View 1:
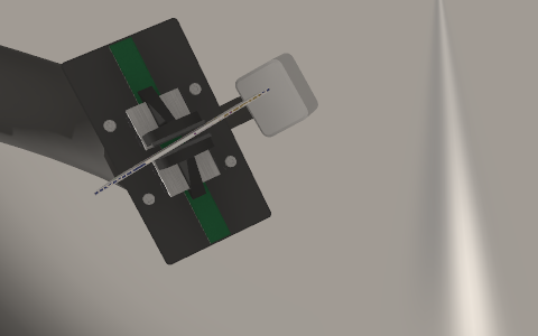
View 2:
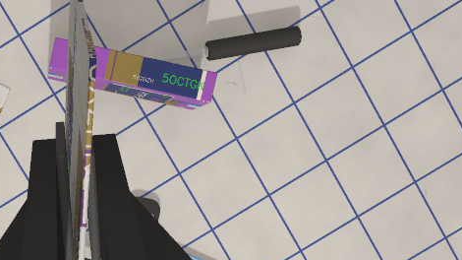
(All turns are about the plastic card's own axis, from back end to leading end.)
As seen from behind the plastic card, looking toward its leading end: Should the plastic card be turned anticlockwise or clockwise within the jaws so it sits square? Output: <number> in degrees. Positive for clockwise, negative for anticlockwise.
-6.7
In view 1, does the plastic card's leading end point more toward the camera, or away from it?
Toward
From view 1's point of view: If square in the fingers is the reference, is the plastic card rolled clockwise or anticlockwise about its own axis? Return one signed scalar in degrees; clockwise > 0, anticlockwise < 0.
-6.7
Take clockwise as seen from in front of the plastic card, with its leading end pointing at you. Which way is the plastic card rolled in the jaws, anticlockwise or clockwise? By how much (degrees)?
Anticlockwise, 6.7°
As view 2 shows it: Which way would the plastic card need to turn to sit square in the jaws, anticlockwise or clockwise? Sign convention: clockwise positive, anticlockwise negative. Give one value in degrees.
-6.7
